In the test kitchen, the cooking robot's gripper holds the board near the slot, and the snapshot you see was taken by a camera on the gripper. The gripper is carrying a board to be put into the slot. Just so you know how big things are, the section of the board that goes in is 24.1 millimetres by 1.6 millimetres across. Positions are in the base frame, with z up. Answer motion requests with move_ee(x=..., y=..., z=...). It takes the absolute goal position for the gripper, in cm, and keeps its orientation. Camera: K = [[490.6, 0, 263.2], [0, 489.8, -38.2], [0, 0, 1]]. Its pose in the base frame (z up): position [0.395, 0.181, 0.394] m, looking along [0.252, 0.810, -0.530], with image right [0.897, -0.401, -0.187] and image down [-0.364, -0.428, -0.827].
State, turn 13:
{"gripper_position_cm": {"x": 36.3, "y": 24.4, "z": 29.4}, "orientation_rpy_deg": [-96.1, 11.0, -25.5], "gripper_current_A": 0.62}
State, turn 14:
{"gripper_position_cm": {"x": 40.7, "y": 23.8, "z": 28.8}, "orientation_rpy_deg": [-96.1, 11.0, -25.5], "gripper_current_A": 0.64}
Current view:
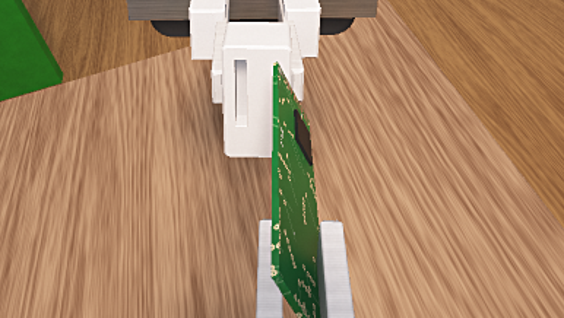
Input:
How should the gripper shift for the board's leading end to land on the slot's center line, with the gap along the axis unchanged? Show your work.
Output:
Now at {"x": 40.7, "y": 23.8, "z": 28.8}
Move by {"x": -1.6, "y": 0.6, "z": -0.3}
x: 40.7 - 1.6 = 39.1
y: 23.8 + 0.6 = 24.4
z: 28.8 - 0.3 = 28.5
So: move_ee(x=39.1, y=24.4, z=28.5)

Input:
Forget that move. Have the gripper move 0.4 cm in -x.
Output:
move_ee(x=40.3, y=23.8, z=28.8)

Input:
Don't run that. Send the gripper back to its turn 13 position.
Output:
move_ee(x=36.3, y=24.4, z=29.4)
